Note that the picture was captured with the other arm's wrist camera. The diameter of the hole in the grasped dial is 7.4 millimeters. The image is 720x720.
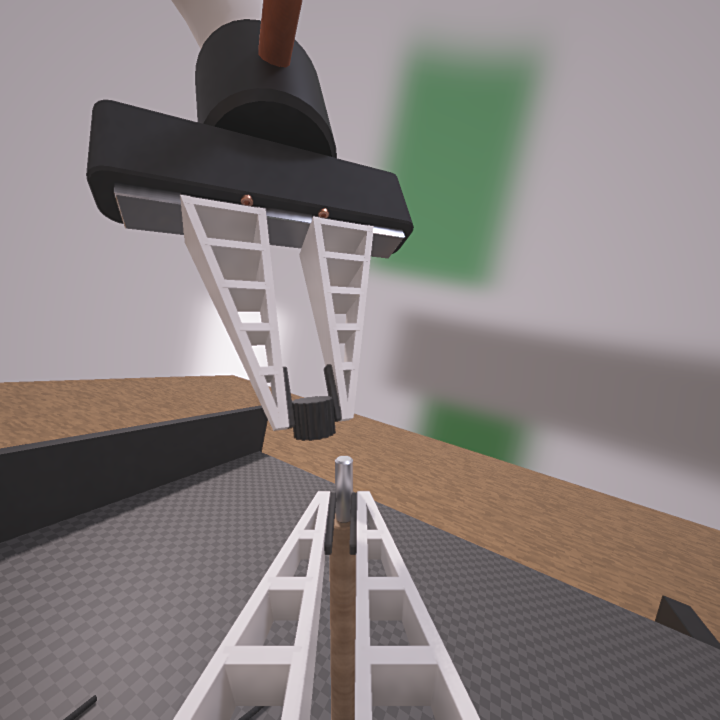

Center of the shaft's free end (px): [343, 458]
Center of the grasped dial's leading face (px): [315, 434]
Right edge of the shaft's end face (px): [350, 458]
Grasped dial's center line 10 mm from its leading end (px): [312, 408]
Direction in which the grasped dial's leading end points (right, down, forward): [0.08, 1.00, 0.04]
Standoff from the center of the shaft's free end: 10.8 mm
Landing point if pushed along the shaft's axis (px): [315, 461]
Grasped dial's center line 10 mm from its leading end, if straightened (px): [314, 409]
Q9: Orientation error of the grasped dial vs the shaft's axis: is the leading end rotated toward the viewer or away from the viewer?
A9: Toward
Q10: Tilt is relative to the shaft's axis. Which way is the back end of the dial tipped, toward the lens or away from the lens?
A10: Away from the lens
